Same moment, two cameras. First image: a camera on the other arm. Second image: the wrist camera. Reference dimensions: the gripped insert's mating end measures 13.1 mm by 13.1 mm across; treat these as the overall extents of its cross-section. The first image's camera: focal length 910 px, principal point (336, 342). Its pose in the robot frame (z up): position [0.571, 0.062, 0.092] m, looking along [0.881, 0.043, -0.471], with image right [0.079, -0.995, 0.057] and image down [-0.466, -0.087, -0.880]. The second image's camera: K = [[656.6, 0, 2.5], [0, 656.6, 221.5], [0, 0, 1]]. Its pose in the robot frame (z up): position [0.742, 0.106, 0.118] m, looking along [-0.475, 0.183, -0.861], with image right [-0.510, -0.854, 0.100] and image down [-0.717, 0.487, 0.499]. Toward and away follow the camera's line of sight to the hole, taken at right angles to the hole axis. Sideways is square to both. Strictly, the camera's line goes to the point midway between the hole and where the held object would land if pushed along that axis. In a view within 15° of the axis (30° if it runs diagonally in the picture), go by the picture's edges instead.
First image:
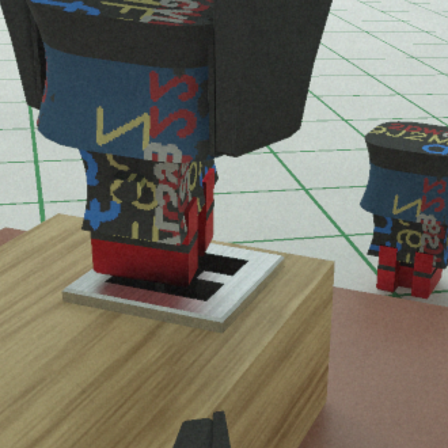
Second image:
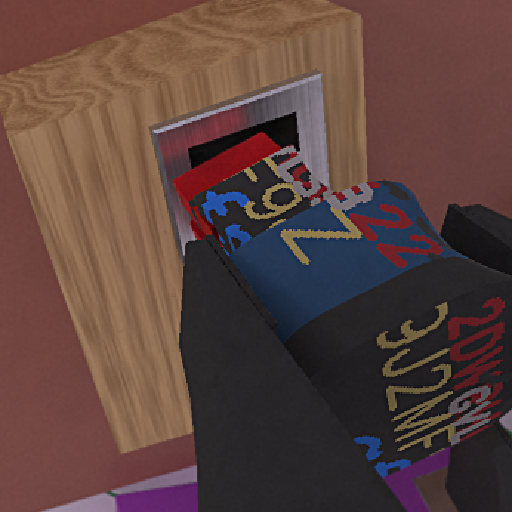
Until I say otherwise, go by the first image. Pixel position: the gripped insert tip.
(155, 256)
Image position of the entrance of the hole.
(179, 270)
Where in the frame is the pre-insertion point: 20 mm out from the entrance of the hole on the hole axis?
(175, 128)
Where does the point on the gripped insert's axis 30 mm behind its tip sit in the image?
(149, 42)
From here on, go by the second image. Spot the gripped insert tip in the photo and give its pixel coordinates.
(226, 189)
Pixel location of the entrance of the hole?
(248, 177)
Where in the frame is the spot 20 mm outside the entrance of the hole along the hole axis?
(323, 255)
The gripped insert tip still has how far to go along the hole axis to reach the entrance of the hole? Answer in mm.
1.4 mm
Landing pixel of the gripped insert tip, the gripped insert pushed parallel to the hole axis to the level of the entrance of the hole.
(222, 184)
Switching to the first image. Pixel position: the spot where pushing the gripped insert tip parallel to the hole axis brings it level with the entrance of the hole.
(156, 266)
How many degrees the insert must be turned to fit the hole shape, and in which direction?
10° clockwise
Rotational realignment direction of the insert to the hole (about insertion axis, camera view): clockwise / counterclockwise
clockwise
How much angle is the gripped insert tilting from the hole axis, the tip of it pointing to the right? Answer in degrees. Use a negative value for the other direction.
-1
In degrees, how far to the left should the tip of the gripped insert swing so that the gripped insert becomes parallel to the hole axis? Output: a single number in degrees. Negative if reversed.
-1
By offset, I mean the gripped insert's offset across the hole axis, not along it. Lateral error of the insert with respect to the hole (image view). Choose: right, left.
Left
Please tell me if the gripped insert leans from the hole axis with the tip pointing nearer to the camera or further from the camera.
further
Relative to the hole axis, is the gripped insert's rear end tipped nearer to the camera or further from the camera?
nearer
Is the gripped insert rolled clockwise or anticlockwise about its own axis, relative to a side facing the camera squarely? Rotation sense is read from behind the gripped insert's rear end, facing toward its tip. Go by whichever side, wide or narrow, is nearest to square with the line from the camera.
clockwise
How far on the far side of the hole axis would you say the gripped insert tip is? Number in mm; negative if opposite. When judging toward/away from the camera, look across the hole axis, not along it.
1.8
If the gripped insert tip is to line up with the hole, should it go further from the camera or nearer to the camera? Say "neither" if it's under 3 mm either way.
neither
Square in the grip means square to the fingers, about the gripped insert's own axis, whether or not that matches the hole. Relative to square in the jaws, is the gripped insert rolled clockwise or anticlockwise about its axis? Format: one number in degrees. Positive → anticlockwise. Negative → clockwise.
23
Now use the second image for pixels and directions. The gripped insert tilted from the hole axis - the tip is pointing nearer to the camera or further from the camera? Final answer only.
nearer
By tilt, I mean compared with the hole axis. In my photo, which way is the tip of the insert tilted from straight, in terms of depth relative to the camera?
Toward the camera
